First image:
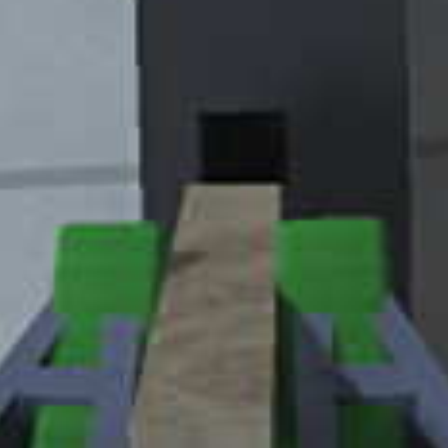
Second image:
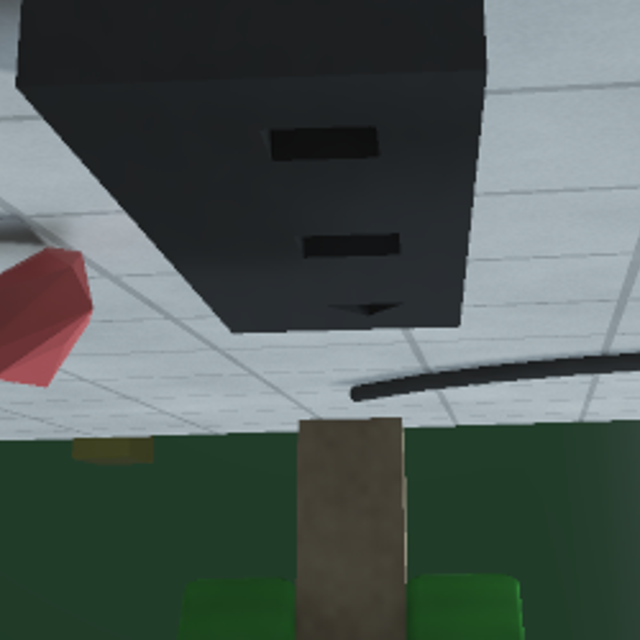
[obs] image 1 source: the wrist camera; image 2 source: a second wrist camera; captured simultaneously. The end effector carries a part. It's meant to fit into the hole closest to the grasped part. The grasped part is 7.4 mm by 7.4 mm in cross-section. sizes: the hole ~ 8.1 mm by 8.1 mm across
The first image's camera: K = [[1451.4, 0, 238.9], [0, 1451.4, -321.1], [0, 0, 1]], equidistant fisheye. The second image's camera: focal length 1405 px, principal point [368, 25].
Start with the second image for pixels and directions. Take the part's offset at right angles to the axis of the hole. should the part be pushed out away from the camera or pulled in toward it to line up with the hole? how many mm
pushed out away from the camera, 3.5 mm
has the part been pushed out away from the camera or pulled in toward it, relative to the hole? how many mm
pulled in toward the camera, 3.5 mm
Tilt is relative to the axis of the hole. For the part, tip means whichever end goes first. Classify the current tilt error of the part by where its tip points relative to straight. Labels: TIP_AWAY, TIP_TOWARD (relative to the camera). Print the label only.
TIP_AWAY
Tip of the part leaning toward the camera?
No
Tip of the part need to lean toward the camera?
Yes
